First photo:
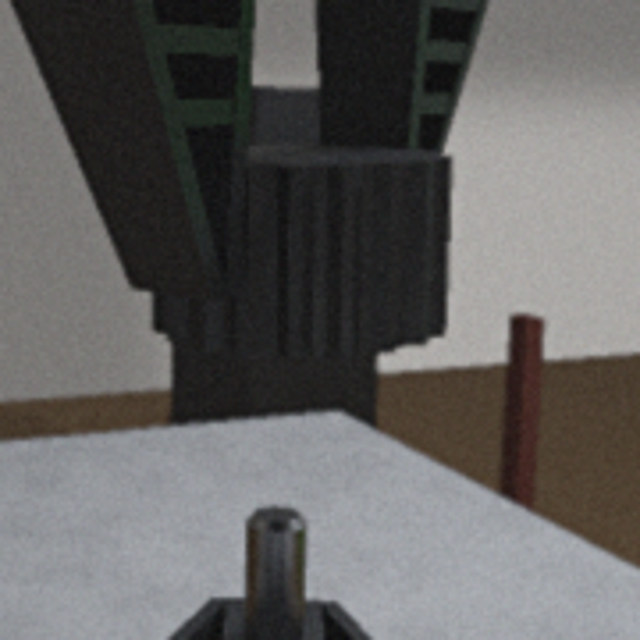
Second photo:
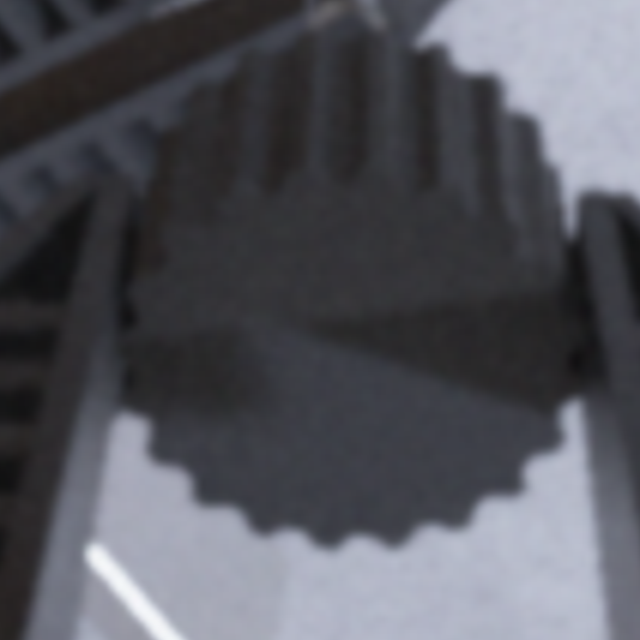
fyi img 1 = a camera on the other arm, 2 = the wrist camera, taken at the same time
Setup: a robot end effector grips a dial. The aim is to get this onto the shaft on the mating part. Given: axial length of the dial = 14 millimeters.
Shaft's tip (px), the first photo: (276, 513)
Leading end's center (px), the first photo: (298, 324)
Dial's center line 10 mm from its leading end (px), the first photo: (299, 206)
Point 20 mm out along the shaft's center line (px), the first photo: (283, 287)
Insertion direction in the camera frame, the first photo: [-0.02, 0.99, 0.15]
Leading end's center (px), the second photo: (354, 207)
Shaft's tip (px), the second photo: (347, 38)
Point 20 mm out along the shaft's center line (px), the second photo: (354, 214)
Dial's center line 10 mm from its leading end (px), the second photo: (351, 315)
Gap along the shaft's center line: 17 mm
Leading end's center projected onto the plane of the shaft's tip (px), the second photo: (348, 59)
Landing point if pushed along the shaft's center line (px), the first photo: (292, 517)
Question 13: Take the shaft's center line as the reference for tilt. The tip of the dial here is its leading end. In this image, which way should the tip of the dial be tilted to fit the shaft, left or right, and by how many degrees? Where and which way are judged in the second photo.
Left, 2 degrees
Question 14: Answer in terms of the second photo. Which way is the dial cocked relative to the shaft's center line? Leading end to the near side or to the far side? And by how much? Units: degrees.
0°
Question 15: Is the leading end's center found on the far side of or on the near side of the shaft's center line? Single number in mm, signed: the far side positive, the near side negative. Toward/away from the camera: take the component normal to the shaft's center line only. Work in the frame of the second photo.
2
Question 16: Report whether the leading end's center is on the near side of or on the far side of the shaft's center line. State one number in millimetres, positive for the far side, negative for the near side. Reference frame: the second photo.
2
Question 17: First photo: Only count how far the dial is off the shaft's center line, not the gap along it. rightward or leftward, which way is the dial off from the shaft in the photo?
rightward
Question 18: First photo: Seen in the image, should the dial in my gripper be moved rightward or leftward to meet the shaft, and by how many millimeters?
Leftward, 1 mm
